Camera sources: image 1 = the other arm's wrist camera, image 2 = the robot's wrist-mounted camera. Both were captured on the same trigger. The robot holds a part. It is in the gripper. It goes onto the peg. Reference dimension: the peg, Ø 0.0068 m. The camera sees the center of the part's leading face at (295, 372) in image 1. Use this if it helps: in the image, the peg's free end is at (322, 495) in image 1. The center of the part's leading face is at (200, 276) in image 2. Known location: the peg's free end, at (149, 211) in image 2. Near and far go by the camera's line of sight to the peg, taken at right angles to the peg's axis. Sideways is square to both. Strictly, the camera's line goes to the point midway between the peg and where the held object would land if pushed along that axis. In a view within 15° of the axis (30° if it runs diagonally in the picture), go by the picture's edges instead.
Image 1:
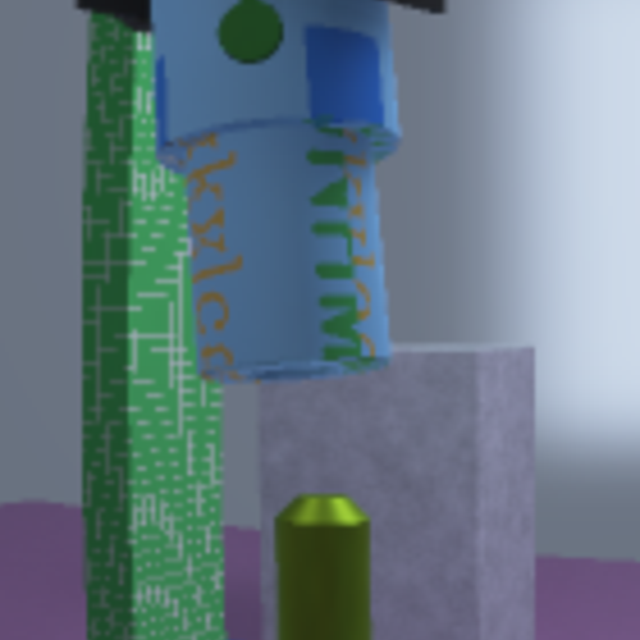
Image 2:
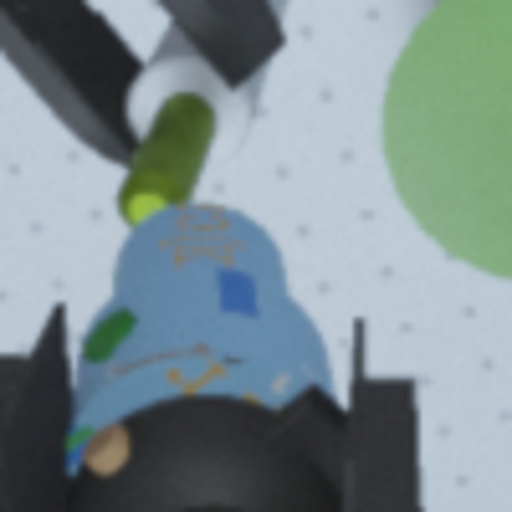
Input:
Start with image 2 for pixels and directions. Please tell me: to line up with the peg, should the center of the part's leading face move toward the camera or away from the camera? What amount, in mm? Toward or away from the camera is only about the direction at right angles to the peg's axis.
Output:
toward, 0.1 mm
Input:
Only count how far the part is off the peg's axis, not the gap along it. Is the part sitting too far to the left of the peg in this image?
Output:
No
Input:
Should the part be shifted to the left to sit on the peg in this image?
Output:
Yes
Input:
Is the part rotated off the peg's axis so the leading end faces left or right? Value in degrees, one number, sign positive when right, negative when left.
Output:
-8
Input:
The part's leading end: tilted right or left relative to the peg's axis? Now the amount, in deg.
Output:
left, 8 degrees
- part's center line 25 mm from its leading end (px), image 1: (272, 57)
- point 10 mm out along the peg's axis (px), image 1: (323, 355)
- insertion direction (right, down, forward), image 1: [0.00, 0.99, -0.16]
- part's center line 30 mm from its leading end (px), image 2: (207, 467)
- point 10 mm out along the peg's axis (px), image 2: (129, 257)
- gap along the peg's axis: 8.7 mm
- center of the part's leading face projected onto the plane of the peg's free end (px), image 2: (212, 235)
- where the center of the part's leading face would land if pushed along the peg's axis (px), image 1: (294, 486)
